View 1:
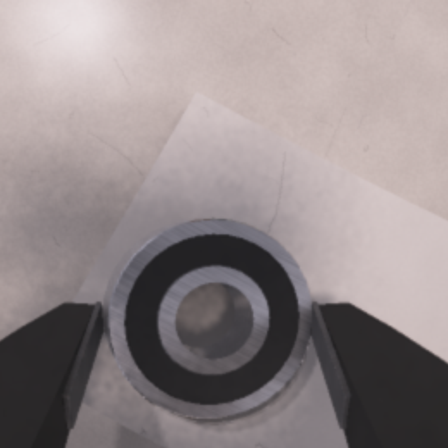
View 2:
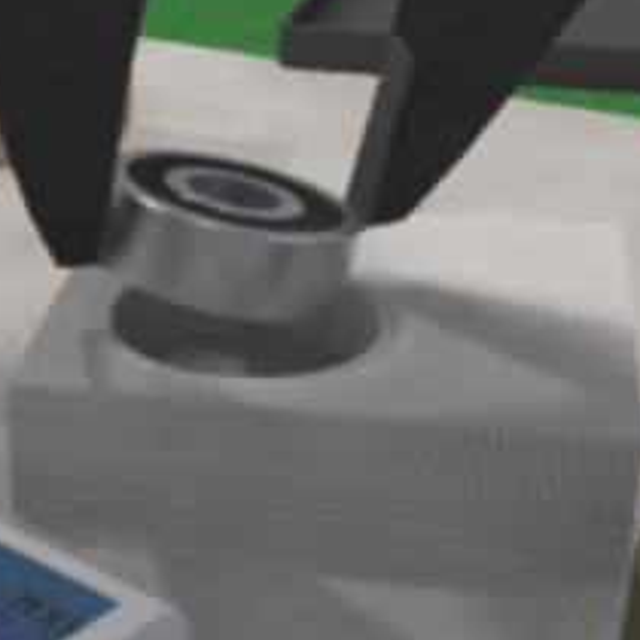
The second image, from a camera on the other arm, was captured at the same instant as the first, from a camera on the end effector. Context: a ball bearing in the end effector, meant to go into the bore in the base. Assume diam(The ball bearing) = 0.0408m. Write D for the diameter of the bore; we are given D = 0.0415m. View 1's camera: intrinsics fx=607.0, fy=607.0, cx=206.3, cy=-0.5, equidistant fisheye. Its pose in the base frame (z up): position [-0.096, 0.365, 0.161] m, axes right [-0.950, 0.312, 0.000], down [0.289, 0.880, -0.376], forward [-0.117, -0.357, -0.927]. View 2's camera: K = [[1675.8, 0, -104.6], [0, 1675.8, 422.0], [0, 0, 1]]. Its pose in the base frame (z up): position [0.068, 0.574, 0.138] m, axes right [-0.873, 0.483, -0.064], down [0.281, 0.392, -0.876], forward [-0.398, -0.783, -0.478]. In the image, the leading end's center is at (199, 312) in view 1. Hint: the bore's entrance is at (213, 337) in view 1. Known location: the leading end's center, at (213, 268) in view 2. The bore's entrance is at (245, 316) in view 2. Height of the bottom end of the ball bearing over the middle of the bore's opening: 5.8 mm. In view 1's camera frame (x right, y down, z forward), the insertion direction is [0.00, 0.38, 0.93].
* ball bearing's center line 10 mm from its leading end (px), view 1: (211, 319)
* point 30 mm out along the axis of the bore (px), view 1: (215, 365)
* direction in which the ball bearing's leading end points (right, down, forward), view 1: [-0.24, 0.36, 0.90]
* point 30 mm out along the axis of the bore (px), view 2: (252, 133)
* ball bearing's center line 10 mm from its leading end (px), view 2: (229, 209)
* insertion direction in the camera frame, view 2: [0.06, 0.88, 0.48]
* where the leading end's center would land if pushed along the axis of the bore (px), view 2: (212, 302)
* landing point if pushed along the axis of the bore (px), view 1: (199, 309)
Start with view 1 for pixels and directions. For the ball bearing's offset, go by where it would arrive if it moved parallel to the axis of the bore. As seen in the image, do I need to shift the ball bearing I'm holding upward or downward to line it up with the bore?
downward
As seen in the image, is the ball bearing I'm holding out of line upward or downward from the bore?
upward
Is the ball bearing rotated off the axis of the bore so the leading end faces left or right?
left
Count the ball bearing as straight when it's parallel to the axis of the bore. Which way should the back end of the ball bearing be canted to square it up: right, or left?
It should be canted left.
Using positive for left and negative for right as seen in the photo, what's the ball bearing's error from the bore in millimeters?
+3.0 mm
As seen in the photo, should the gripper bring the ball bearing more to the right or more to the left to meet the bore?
It should bring it more to the right.
